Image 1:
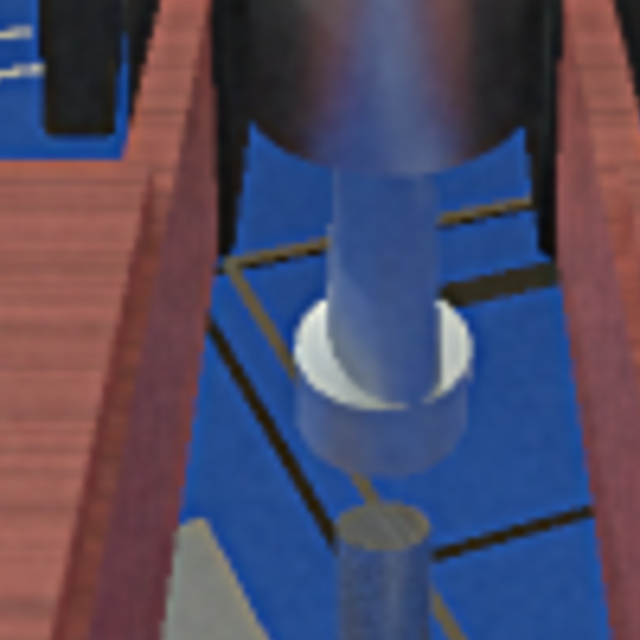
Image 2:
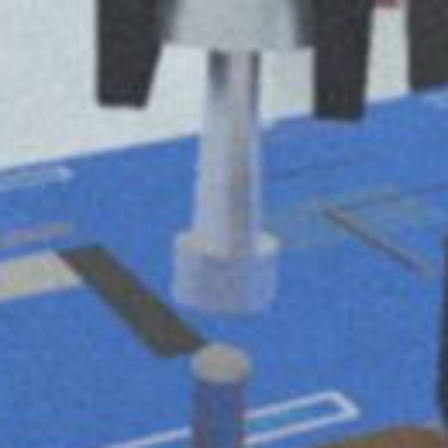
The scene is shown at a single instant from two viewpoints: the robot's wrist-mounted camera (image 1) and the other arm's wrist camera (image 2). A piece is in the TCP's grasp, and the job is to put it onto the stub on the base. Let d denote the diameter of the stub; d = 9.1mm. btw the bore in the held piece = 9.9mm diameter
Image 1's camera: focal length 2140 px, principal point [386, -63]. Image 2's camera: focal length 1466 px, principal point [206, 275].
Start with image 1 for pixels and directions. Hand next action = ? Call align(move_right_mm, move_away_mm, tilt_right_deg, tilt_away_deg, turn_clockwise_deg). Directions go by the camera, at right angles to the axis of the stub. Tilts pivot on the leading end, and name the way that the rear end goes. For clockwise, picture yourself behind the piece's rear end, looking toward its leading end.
align(0.0, 1.3, -1, 20, 0)
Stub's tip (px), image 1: [382, 525]
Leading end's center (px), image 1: [382, 414]
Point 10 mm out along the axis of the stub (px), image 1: [382, 430]
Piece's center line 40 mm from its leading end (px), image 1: [386, 77]
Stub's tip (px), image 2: [220, 363]
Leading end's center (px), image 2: [224, 297]
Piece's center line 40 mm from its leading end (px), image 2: [234, 39]
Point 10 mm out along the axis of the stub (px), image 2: [222, 314]
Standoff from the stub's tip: 12 mm
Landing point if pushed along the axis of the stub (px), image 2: [221, 357]
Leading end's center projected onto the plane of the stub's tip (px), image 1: [382, 533]
